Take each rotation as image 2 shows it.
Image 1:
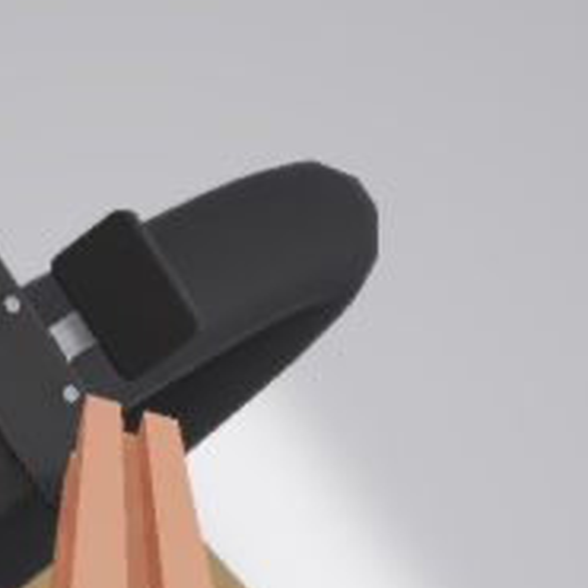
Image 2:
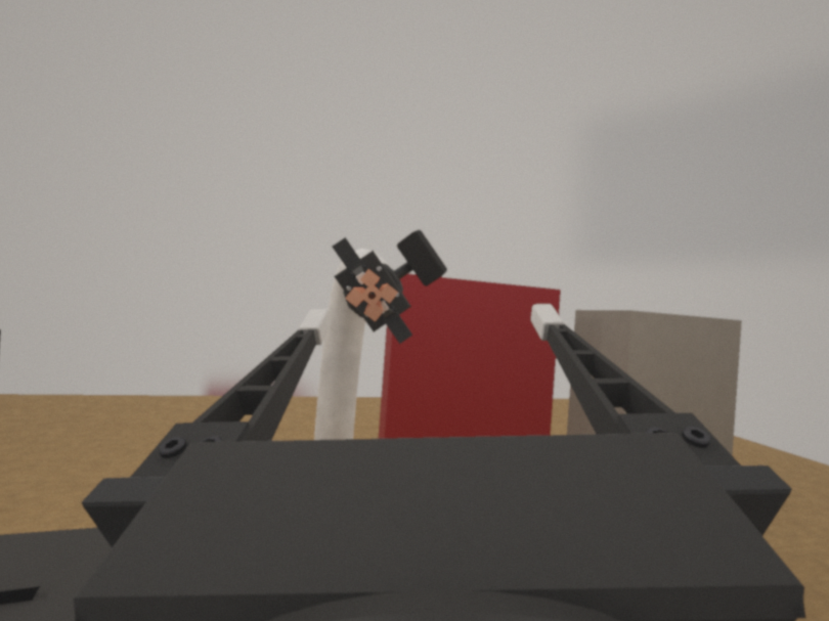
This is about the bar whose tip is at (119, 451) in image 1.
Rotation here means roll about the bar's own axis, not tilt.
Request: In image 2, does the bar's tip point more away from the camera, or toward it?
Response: Toward
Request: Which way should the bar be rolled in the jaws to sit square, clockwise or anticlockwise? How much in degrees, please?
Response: Clockwise, 17.4°
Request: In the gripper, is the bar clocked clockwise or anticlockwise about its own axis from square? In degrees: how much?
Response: Anticlockwise, 17.4°
